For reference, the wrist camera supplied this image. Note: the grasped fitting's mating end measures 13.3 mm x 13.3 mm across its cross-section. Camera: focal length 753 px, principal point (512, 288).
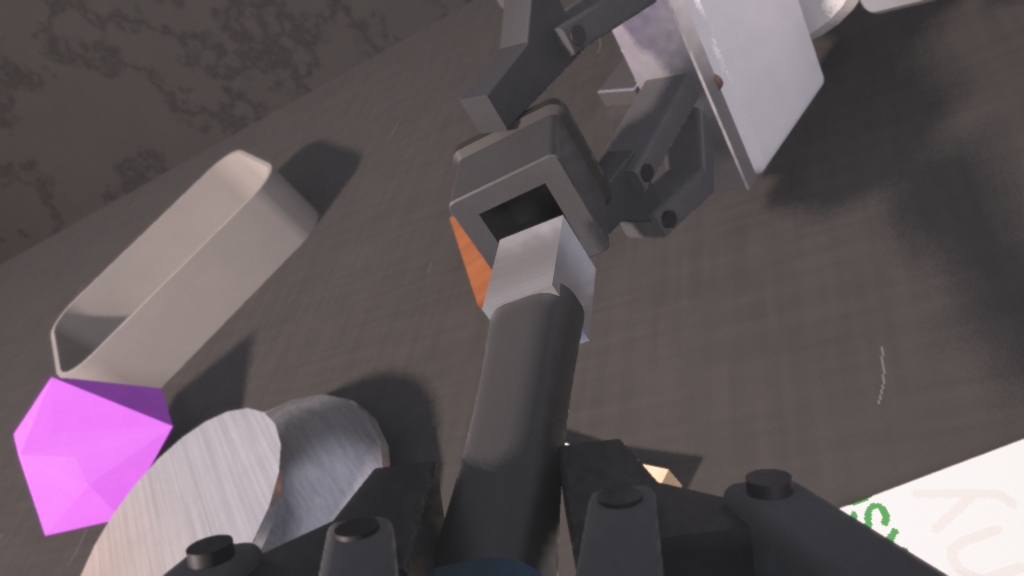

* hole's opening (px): (529, 227)
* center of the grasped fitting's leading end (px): (548, 252)
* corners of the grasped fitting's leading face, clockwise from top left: (502, 238), (562, 215), (593, 265), (535, 286)
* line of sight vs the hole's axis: 33°
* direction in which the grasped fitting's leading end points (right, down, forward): [0.14, -0.64, 0.76]
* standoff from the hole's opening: 11.9 mm
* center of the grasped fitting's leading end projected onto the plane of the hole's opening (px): (549, 218)
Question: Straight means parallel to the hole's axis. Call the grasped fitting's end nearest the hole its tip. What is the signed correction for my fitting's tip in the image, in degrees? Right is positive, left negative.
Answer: -5°
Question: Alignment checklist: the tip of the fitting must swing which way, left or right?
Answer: left
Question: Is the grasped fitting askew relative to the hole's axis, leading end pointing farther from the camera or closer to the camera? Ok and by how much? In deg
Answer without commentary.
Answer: closer, 3°
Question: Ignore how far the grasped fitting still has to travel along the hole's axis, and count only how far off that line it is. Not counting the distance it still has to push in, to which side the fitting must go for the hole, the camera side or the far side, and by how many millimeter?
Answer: To the far side, 2.3 mm.
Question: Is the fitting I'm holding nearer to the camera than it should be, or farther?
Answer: It's nearer than it should be.
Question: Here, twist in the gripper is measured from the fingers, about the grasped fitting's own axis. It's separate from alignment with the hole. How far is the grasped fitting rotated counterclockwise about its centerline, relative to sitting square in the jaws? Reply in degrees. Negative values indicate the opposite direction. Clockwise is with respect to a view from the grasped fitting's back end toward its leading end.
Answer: +24
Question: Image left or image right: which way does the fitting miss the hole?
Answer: Image right
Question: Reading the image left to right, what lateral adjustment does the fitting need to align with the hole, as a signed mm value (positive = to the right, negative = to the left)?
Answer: -3.8 mm
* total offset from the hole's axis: 4.5 mm
